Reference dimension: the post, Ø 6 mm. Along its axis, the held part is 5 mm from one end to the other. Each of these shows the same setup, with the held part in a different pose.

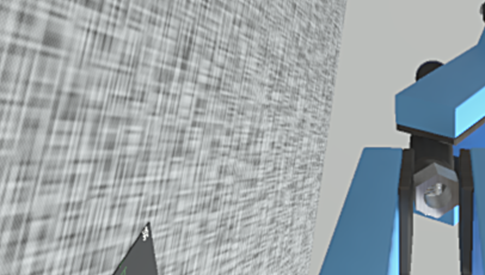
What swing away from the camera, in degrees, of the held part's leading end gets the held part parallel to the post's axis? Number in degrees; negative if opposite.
3

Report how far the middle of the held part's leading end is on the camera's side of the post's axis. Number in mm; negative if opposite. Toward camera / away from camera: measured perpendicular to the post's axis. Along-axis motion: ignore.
10.5

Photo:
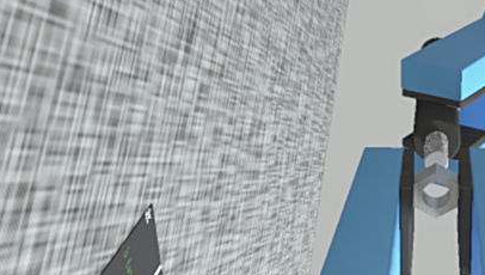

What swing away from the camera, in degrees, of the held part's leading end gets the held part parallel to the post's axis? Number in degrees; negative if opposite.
0

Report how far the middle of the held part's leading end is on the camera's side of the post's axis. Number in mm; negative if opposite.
0.0

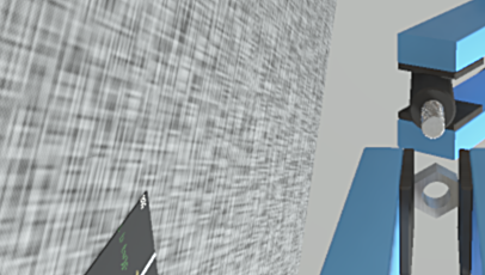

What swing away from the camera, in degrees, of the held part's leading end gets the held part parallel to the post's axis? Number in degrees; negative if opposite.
-1

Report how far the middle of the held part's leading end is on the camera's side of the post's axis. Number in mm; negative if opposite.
-6.4

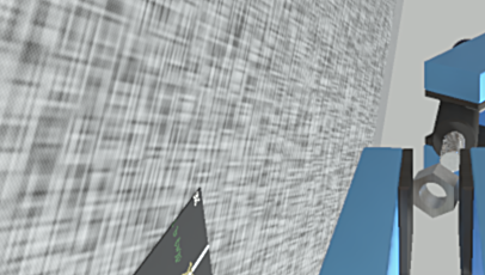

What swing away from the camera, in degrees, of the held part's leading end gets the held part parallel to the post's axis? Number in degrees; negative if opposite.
3

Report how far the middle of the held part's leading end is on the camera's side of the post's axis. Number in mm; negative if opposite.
3.6

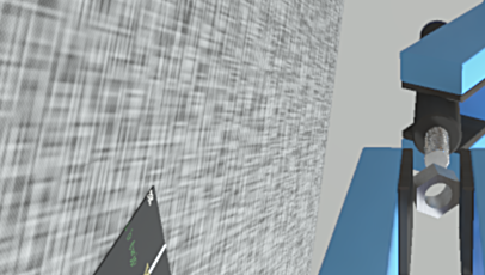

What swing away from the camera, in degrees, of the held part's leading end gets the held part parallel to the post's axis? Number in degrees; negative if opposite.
0

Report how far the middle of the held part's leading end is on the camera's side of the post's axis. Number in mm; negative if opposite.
-1.1

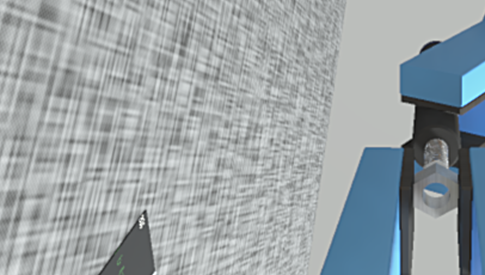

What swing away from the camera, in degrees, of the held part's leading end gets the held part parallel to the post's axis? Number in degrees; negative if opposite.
0

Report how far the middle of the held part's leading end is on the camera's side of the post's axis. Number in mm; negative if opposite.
0.0

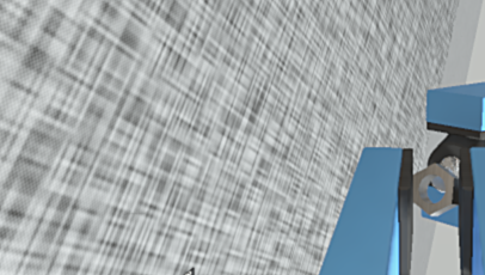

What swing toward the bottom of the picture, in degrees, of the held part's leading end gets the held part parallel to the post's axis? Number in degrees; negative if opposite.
-17

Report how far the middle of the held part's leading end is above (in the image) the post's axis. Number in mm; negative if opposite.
-1.5

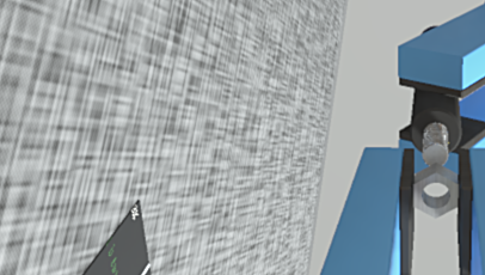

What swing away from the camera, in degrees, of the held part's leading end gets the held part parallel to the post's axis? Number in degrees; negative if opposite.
1

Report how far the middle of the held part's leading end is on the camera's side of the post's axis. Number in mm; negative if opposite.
-6.9
